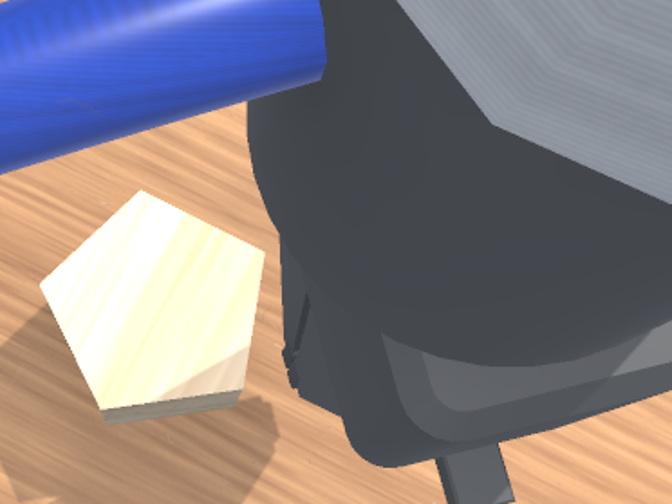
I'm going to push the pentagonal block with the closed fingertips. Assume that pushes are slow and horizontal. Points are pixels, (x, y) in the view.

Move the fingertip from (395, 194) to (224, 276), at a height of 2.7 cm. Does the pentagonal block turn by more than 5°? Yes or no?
No
